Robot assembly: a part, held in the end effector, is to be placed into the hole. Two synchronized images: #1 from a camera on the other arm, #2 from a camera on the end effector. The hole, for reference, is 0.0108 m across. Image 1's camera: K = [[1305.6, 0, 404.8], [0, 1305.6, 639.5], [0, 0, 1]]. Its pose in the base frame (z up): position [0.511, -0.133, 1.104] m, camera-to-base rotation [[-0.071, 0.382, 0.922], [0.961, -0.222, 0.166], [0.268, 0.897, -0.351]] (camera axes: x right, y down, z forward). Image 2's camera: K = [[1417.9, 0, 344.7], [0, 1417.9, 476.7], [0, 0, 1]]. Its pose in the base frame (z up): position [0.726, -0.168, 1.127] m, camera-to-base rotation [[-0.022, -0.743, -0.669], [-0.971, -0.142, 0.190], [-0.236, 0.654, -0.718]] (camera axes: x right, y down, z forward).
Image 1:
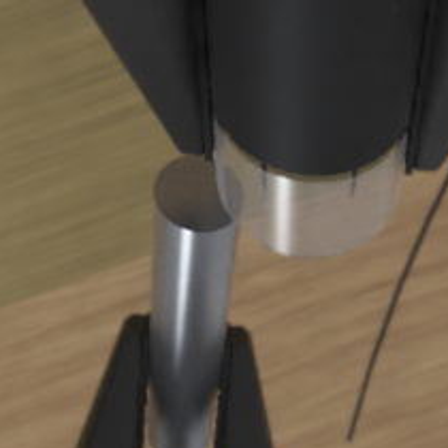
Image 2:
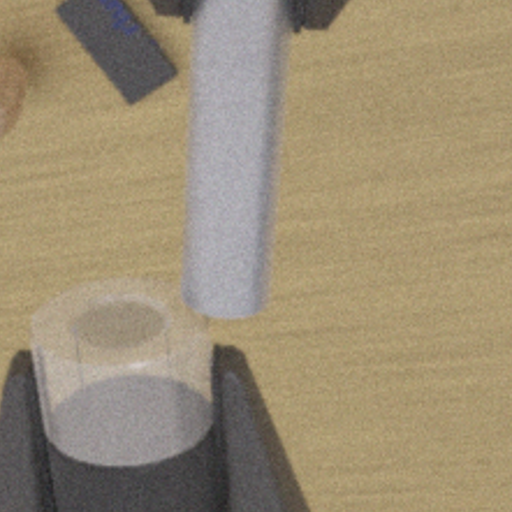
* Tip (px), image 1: [199, 193]
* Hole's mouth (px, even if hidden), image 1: [309, 180]
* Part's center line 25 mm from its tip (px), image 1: [189, 307]
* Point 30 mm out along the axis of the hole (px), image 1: [303, 320]
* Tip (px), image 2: [225, 295]
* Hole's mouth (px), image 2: [119, 319]
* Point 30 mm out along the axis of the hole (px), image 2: [91, 70]
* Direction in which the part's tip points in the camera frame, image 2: [-0.10, 0.80, 0.59]
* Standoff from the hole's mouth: 3.2 mm
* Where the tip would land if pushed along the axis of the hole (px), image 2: [227, 319]
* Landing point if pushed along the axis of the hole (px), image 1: [197, 176]
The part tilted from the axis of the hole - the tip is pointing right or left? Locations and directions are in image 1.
Right
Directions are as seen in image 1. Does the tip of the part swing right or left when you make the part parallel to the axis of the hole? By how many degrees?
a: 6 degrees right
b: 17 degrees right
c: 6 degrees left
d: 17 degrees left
c
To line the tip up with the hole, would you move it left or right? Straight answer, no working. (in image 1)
Right
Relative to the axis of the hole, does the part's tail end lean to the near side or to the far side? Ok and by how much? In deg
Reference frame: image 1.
Far side, 1 degree
